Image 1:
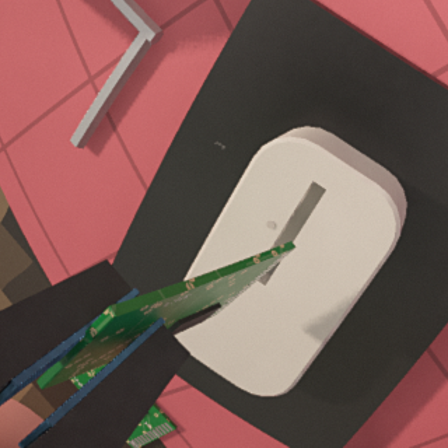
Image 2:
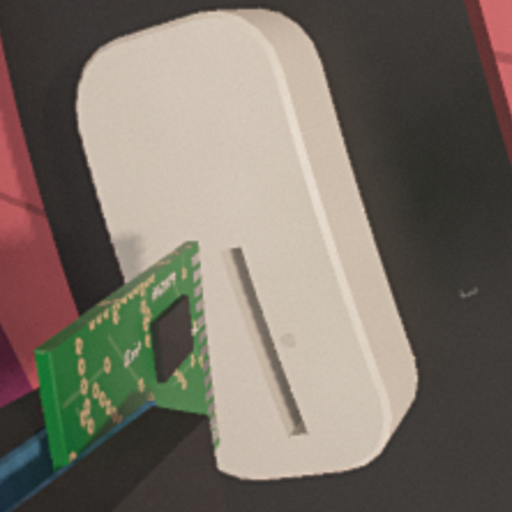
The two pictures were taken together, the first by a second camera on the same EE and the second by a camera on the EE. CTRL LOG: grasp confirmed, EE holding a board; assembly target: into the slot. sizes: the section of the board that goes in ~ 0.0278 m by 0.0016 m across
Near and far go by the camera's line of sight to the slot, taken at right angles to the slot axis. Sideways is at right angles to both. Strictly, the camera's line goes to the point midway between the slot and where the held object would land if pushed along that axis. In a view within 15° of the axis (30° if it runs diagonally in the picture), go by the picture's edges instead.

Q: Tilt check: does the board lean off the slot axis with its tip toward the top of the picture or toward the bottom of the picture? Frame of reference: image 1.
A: down
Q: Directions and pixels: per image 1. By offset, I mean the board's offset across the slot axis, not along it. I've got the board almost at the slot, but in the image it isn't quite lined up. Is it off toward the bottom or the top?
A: bottom
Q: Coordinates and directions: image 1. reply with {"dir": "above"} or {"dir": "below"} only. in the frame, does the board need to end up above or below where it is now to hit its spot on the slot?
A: {"dir": "above"}
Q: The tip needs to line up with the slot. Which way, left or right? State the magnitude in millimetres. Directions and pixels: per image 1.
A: right, 3.4 mm
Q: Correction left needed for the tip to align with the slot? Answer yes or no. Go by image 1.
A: no
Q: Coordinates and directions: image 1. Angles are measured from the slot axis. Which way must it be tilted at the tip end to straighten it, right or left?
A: left
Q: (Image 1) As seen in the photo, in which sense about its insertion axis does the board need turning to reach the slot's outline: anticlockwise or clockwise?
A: anticlockwise
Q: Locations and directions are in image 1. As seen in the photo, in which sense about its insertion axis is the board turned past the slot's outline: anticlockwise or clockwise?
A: clockwise
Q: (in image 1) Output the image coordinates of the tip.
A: [252, 280]
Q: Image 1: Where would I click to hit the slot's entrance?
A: [287, 235]
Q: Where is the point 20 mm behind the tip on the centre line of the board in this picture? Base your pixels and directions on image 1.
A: [191, 306]
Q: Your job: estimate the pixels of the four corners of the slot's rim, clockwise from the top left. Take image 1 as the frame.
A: [312, 180], [326, 189], [265, 286], [252, 277]
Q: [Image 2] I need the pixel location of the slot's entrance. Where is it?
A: [263, 344]
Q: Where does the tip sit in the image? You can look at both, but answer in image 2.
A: [202, 344]
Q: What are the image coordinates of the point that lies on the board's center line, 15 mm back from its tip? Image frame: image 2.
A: [171, 381]
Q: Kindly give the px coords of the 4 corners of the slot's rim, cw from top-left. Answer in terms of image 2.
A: [220, 250], [240, 246], [308, 433], [287, 436]
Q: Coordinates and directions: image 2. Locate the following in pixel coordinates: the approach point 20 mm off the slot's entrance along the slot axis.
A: [201, 398]
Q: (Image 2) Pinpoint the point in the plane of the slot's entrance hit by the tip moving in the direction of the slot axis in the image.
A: [251, 307]
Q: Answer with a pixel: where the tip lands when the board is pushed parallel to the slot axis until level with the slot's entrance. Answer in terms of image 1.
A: [275, 253]
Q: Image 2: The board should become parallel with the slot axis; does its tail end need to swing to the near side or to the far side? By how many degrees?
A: far side, 13.5°
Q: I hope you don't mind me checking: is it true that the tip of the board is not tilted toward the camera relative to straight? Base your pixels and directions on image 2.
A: Yes
